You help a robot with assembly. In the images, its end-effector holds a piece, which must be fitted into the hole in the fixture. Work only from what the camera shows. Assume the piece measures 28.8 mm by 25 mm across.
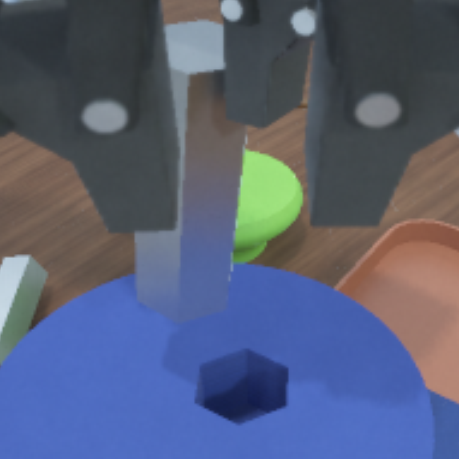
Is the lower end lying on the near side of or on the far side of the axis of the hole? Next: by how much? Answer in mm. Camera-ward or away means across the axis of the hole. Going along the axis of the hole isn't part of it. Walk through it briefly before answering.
Lower end at (184,286), hole at (242,384)
Gap along the axis ≈ 32.6 mm
Pushed straight in, it lands at (193,366)
Its miss has a component of 22.0 px to the far side
Scale that way ≈ 2.35 px/mm
Offset = 22.0 / 2.35 = 9.4 mm
So: 9.4 mm to the far side
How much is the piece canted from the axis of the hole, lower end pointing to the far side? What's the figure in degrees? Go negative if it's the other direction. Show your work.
If it were straight, the piece would be seen about 51° from end-on
It's seen about 46° from end-on
Its upper end leans 51 - 46 = 5° to the near side, so its lower end points to the far side
So: 5
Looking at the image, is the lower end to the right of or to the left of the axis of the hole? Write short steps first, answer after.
Lower end at (184,286), hole at (242,384)
Gap along the axis ≈ 32.6 mm
Pushed straight in, it lands at (193,366)
Its miss has a component of 47.5 px left
Scale that way ≈ 3.23 px/mm
Offset = 47.5 / 3.23 = 14.7 mm
So: Left
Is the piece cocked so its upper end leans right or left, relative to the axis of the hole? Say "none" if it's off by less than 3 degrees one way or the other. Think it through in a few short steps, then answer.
Lower end at (184,286)
50 mm back along its center line: (192,137)
If it were straight, that would be at (169,129)
The difference has a component of 22.8 px right
At about 4.24 px/mm, that's 22.8 / 4.24 = 5.4 mm
Its upper end leans asin(5.4 / 50) = 6° that way, so its lower end points left
So: Right
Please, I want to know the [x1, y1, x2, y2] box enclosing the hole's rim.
[195, 350, 288, 422]
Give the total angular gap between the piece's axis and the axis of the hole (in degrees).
8
